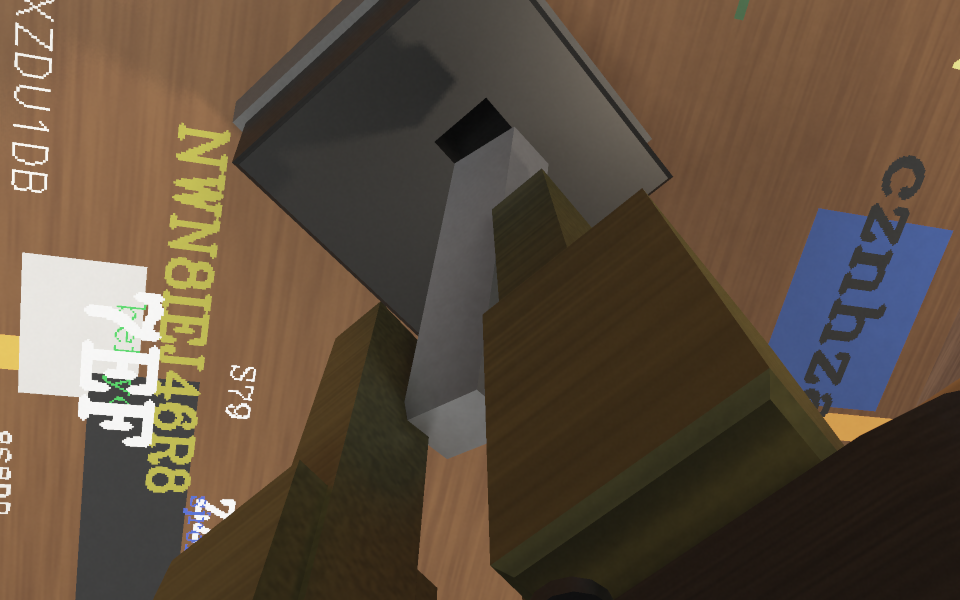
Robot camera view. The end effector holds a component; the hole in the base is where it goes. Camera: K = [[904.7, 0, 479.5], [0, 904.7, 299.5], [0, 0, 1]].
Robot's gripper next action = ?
Swing the component's rear end 18° right and 12° towards the camera, pivoting on its tip. Shift the component 3 mm left and 4 mm away from the camera. Then guide it straight in.
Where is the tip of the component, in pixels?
[501, 163]
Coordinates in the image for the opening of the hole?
[475, 137]
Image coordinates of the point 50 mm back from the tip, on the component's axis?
[469, 372]
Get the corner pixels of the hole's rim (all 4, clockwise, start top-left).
[434, 141], [486, 97], [516, 133], [465, 175]
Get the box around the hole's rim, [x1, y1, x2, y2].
[434, 97, 516, 175]
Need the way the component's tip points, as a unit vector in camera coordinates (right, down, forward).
[0.11, -0.71, 0.69]
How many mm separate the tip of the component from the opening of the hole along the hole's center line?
30 mm
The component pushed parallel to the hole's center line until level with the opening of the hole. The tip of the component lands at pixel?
[481, 114]
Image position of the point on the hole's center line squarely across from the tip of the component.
[494, 189]
